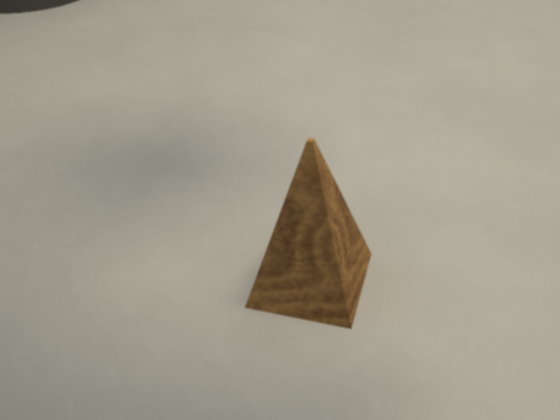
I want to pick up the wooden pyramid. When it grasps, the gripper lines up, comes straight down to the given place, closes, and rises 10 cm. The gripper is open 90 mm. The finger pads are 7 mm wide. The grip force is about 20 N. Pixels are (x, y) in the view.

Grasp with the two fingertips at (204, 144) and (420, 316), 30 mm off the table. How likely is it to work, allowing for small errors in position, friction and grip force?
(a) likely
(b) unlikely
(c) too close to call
b
